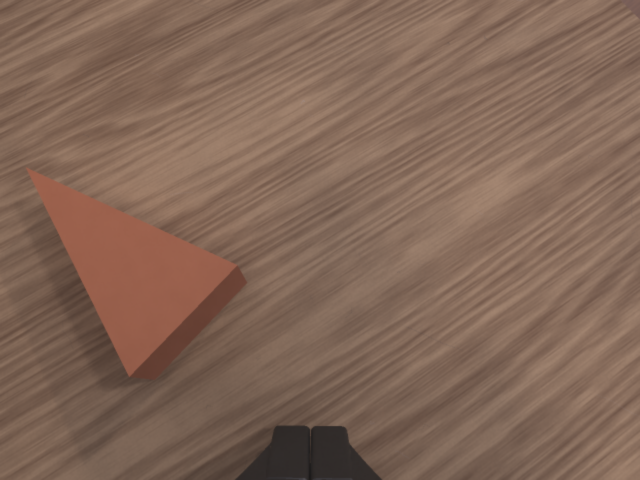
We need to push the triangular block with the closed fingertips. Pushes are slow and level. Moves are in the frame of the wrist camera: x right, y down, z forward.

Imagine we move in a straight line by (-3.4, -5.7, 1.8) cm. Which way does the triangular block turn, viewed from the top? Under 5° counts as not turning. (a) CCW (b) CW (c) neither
a

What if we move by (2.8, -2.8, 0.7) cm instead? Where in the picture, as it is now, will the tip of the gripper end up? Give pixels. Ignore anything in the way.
(400, 352)
